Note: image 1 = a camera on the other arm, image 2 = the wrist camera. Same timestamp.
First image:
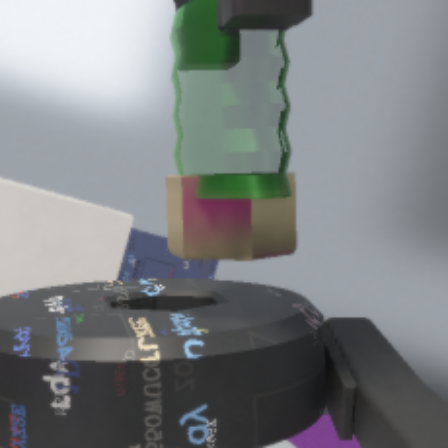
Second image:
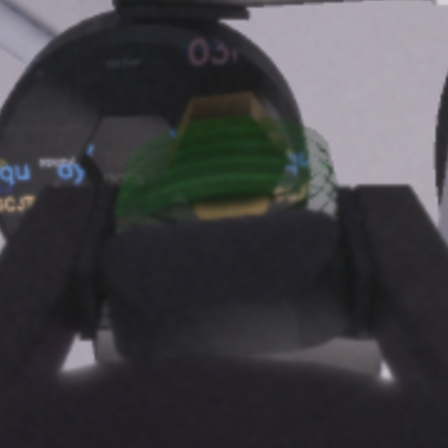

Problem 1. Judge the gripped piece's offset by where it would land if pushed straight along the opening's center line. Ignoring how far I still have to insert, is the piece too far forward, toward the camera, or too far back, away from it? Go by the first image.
It's too far forward.
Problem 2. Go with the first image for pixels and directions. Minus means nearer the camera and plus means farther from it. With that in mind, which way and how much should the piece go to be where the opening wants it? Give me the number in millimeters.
+15 mm
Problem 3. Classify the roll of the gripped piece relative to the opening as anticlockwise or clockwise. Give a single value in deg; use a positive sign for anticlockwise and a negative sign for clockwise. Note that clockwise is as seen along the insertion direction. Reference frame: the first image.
5
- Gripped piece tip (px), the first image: [230, 253]
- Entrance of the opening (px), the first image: [164, 299]
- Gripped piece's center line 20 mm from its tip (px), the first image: [227, 116]
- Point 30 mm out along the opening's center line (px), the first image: [159, 118]
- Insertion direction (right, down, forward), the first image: [0.03, 1.00, 0.06]
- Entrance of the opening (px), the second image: [135, 165]
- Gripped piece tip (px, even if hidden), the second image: [227, 140]
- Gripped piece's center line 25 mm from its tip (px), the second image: [226, 205]
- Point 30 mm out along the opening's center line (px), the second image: [117, 244]
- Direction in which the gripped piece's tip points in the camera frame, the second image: [0.01, -0.28, 0.96]
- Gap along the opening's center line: 0.9 cm
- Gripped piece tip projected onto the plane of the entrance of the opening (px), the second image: [227, 121]
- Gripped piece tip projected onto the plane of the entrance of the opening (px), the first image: [232, 314]
